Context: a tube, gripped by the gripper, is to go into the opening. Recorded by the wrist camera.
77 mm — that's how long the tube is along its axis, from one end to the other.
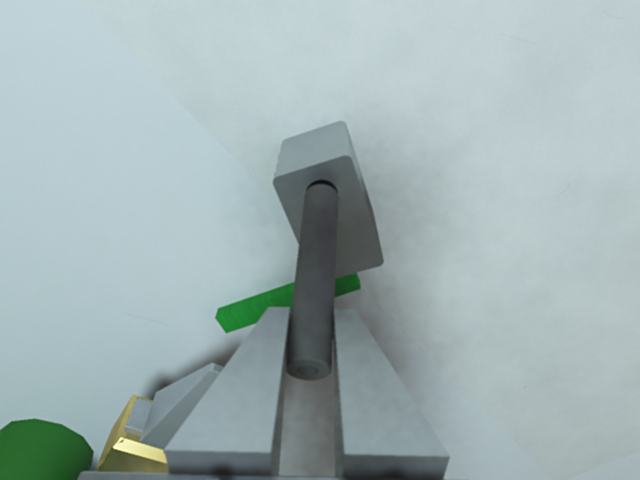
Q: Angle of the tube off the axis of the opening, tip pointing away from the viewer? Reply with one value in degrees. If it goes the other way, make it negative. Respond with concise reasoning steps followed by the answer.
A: If it were straight, the tube would be seen about 26° from end-on
It's seen about 42° from end-on
Its back end leans 42 - 26 = 16° away from the viewer, so its tip points toward the viewer
Answer: -16
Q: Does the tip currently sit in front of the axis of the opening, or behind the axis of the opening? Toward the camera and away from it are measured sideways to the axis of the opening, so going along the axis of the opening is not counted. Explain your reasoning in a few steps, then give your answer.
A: Tip at (321, 197), opening at (321, 194)
Gap along the axis ≈ 9.6 mm
Pushed straight in, it lands at (321, 187)
Its miss has a component of 7.0 px toward the viewer
Scale that way ≈ 2.11 px/mm
Offset = 7.0 / 2.11 = 3.3 mm
Answer: In front
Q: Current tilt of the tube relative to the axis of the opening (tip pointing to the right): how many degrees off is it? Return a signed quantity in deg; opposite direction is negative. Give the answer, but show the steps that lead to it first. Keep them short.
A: Tip at (321, 197)
50 mm back along its center line: (313, 296)
If it were straight, that would be at (321, 266)
The difference has a component of 8.1 px to the left
At about 3.06 px/mm, that's 8.1 / 3.06 = 2.6 mm
Its back end leans asin(2.6 / 50) = 3° that way, so its tip points to the right
Answer: +3
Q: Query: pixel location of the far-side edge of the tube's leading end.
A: (321, 209)
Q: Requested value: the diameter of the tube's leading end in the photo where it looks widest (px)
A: 34 px
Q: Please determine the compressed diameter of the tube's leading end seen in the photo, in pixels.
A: 25 px
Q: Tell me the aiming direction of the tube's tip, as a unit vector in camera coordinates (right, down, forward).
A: [0.06, -0.73, 0.68]
